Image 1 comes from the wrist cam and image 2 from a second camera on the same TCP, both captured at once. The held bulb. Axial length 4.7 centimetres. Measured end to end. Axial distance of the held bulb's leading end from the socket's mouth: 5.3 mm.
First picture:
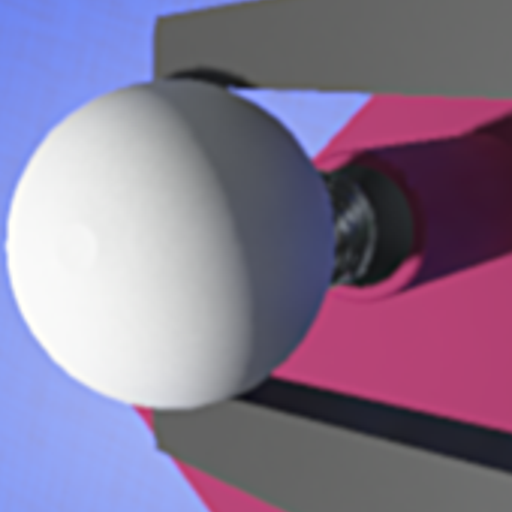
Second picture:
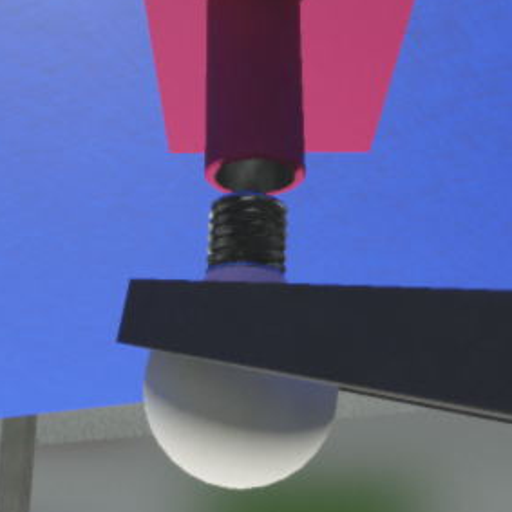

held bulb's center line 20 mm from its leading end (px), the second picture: (243, 315)
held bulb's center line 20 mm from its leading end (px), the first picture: (235, 236)
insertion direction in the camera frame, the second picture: [0.00, -0.93, 0.37]
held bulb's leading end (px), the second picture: (249, 207)
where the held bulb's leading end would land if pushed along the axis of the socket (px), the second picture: (248, 179)
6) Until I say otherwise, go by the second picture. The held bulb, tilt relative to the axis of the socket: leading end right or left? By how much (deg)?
3° right
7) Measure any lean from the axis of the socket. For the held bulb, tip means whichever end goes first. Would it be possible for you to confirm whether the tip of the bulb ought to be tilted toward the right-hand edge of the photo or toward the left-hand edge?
It ought to be tilted toward the left-hand edge.
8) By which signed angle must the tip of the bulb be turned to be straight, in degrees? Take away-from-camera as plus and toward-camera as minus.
-3°
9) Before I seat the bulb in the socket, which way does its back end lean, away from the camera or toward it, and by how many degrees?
Toward the camera, by 3 degrees.
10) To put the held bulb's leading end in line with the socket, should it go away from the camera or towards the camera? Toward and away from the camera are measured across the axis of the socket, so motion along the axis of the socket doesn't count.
towards
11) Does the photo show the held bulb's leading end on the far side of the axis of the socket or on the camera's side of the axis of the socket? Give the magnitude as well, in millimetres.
1 mm to the far side
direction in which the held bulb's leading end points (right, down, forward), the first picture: [0.53, 0.07, 0.84]
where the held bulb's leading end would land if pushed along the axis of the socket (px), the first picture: (344, 224)
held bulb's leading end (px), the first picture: (323, 229)
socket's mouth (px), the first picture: (355, 226)
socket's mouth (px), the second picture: (255, 177)
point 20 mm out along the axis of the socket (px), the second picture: (256, 285)
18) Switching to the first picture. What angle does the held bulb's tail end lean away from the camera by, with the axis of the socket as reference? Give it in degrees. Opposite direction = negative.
-1
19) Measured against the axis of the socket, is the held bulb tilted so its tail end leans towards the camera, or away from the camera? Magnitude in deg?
1° towards
